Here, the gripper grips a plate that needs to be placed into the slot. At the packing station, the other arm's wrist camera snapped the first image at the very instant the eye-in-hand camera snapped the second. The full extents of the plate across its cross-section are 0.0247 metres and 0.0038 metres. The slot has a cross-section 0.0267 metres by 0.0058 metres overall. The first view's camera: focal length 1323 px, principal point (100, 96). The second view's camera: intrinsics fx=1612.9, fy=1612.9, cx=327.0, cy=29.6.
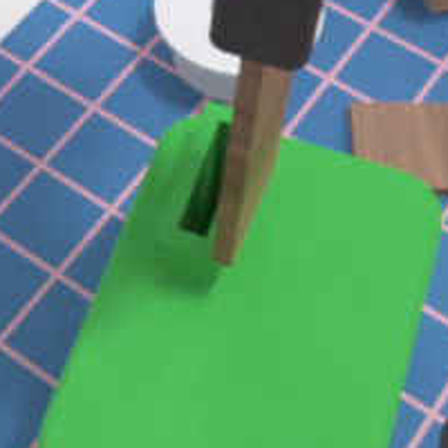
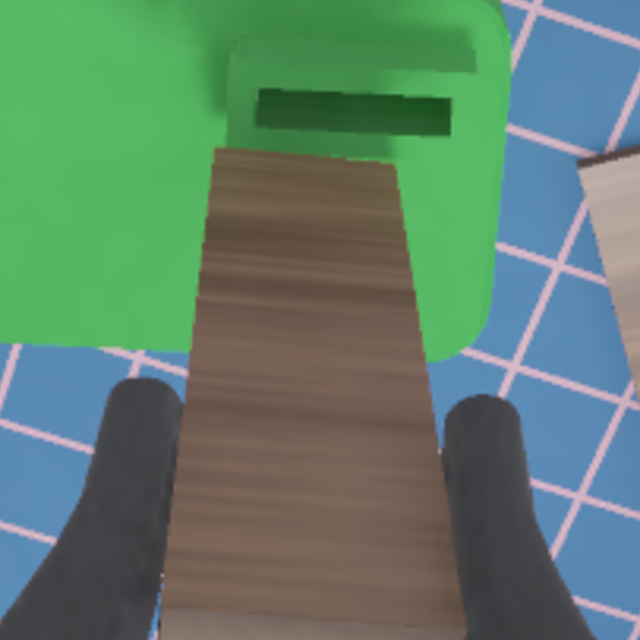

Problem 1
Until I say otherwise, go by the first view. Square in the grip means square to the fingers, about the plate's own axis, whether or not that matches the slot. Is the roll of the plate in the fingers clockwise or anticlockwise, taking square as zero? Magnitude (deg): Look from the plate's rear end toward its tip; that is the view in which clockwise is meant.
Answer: clockwise, 4 deg

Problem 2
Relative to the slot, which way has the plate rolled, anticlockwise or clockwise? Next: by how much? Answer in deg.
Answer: clockwise, 4 deg

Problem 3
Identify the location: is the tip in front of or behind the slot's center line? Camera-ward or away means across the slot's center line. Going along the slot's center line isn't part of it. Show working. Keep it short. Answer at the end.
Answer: The first view: tip at (243, 213), slot at (213, 177)
The second view: tip at (303, 166), slot at (352, 112)
Let g be the gap along the axis, d the offset away from the first view's camera, and s the offset to the right in the first view
s ≈ 6.8 mm
In the first view it looks -6.1 mm out along the axis: 0.54 g + 0.84 d - 0.02 s = -6.1
In the second view it looks -6.6 mm across the axis (right is positive): 0.99 d + 0.13 s = -6.6
Solving: g = 0.7 mm, d = -7.6 mm
Answer: in front

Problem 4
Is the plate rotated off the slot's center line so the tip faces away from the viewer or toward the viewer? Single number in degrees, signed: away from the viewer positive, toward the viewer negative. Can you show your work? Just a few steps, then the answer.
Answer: Tip at (243, 213)
30 mm back along its center line: (260, 117)
If it were straight, that would be at (258, 123)
The difference has a component of 5.8 px away from the viewer
At about 4.76 px/mm, that's 5.8 / 4.76 = 1.2 mm
Its rear end leans asin(1.2 / 30) = 2° that way, so its tip points toward the viewer
Answer: -2

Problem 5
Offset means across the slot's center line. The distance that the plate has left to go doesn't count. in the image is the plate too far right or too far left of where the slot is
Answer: too far right

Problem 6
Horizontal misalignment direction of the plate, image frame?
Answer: right
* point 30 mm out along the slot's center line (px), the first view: (224, 85)
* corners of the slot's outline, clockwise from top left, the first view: (219, 119), (247, 127), (206, 238), (177, 228)
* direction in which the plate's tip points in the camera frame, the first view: [-0.01, 0.62, 0.79]
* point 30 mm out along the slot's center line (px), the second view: (351, 206)
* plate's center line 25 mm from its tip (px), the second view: (305, 248)
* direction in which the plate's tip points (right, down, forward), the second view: [-0.02, -0.32, 0.95]
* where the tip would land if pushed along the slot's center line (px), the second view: (303, 164)
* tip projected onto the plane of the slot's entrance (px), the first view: (243, 215)
